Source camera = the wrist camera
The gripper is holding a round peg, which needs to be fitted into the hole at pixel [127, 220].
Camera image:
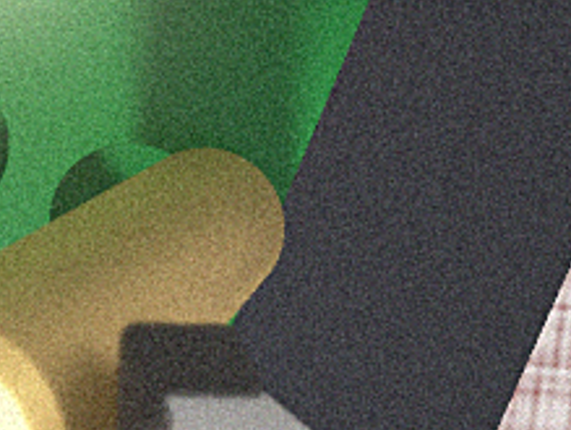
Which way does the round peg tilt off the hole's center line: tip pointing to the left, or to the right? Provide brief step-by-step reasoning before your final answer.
Tip at (208, 222)
50 mm back along its center line: (117, 297)
If it were straight, that would be at (271, 310)
The difference has a component of 150.6 px to the left
At about 9.31 px/mm, that's 150.6 / 9.31 = 16.2 mm
Its back end leans asin(16.2 / 50) = 19° that way, so its tip points to the right
Final answer: Right
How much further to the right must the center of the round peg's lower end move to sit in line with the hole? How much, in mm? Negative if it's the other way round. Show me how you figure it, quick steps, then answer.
Tip at (208, 222), hole at (127, 220)
Gap along the axis ≈ 2.9 mm
Pushed straight in, it lands at (205, 218)
Its miss has a component of 78.7 px to the right
Scale that way ≈ 7.2 px/mm
Offset = 78.7 / 7.2 = 10.9 mm
Final answer: -10.9
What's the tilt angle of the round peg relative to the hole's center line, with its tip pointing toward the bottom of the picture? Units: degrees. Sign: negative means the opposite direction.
1
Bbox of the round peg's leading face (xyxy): [147, 160, 271, 284]
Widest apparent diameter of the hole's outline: 156 px
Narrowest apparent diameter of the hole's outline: 152 px
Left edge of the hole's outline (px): (49, 220)
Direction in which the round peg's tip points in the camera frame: [0.33, -0.11, 0.94]
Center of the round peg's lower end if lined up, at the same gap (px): (128, 224)
